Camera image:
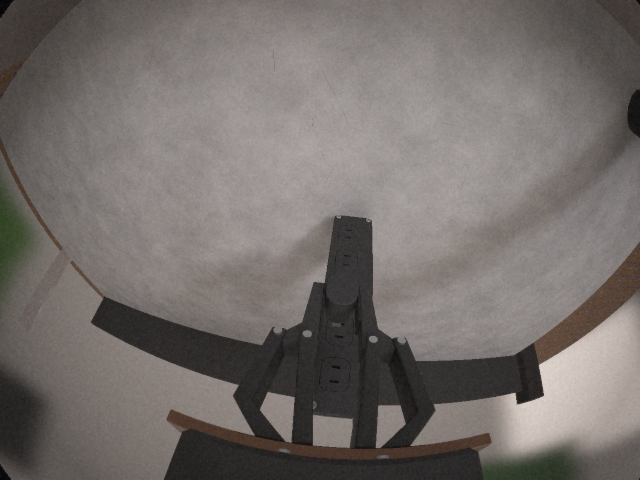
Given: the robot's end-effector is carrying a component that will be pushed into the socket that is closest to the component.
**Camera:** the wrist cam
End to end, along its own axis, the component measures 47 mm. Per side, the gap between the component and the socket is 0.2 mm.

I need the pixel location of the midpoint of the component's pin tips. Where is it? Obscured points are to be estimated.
(336, 318)
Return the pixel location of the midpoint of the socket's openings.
(339, 330)
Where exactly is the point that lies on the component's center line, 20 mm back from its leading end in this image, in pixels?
(338, 306)
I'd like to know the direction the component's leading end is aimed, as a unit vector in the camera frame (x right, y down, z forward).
[-0.03, 0.68, 0.73]
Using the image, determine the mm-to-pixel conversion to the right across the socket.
1.1
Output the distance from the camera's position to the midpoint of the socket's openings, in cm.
22.3 cm
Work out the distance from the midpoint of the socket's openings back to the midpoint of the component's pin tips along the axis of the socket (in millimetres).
29.8
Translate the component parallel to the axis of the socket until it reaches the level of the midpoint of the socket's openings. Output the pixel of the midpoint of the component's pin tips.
(334, 332)
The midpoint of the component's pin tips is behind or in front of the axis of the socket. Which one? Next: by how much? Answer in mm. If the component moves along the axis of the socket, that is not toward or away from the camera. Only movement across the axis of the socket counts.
3.7 mm in front
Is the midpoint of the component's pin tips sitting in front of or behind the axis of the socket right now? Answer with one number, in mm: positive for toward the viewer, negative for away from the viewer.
3.7
